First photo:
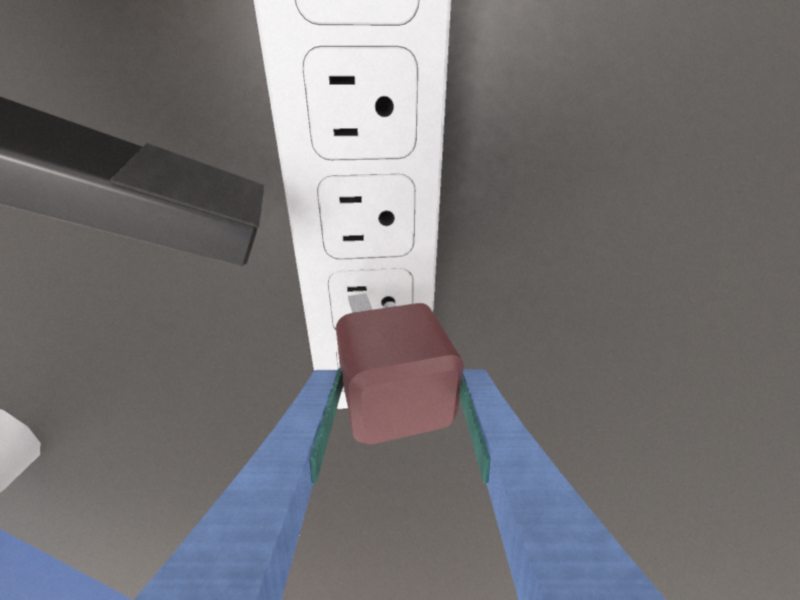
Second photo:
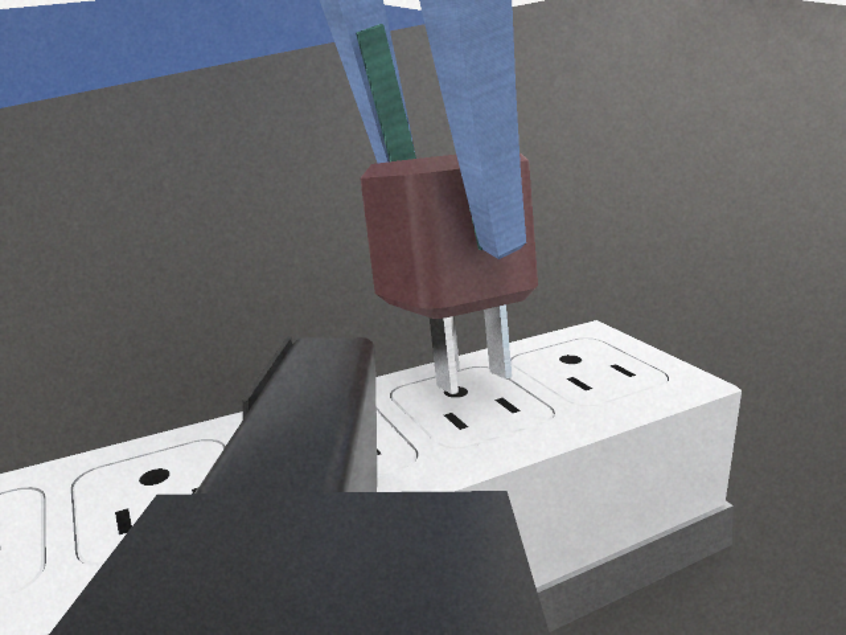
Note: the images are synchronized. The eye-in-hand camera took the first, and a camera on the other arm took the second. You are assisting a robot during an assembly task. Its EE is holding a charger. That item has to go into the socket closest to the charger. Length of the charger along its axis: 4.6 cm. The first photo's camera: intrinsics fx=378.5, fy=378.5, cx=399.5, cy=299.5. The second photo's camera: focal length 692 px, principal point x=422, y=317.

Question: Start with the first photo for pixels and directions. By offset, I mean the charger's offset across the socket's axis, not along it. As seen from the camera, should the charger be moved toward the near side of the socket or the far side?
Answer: far
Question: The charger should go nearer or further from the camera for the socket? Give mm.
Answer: Further, 1.7 mm.
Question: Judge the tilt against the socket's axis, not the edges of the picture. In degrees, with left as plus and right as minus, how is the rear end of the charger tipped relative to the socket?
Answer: -10°
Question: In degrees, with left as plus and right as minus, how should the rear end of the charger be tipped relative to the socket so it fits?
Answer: +10°
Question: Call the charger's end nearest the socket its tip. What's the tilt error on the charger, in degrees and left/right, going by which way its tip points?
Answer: 10° left
